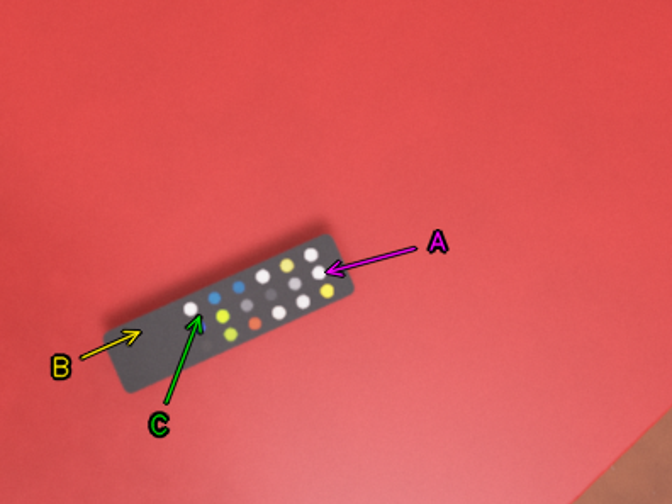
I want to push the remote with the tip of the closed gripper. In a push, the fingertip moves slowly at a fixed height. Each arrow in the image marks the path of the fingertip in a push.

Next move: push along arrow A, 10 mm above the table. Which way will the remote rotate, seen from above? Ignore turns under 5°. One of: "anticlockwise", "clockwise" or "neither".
neither
